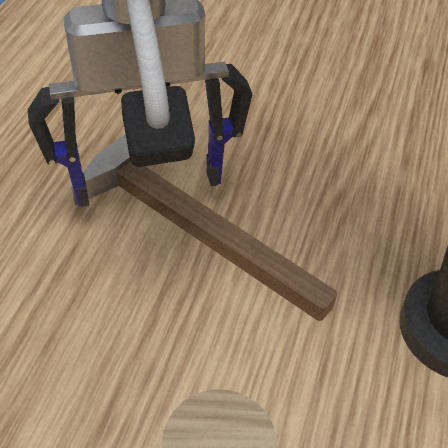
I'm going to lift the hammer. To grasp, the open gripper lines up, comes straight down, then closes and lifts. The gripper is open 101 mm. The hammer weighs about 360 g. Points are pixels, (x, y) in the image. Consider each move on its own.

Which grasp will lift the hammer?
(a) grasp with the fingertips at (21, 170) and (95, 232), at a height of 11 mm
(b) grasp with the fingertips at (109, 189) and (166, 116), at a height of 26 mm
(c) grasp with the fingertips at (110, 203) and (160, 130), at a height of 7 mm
(c)

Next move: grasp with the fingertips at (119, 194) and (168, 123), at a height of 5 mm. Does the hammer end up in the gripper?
Yes.

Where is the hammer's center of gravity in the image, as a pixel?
(131, 171)
